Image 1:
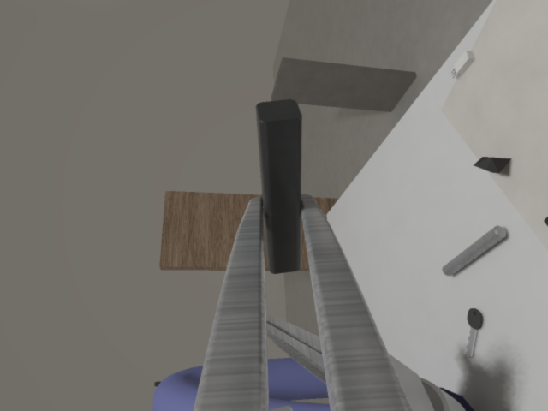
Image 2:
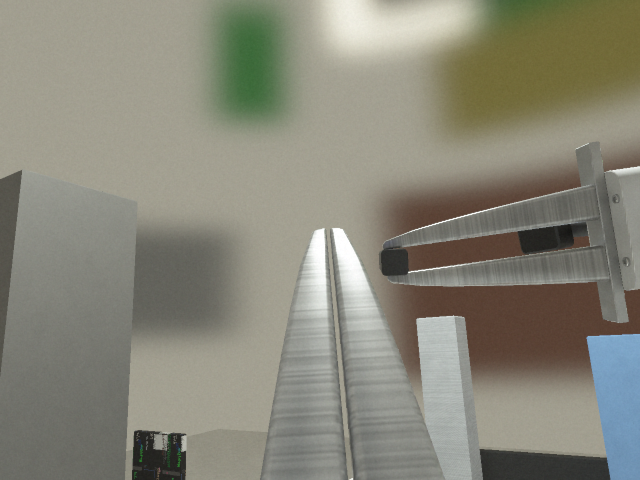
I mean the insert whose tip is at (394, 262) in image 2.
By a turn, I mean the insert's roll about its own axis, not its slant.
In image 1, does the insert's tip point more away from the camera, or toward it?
away
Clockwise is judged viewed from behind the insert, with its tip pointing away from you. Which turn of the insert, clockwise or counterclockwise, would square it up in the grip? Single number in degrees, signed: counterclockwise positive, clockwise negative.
-5
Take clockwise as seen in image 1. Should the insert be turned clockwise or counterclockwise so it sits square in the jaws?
clockwise
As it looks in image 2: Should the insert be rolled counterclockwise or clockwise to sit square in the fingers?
counterclockwise
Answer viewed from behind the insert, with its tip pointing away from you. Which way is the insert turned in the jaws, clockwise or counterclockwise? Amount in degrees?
counterclockwise, 5 degrees
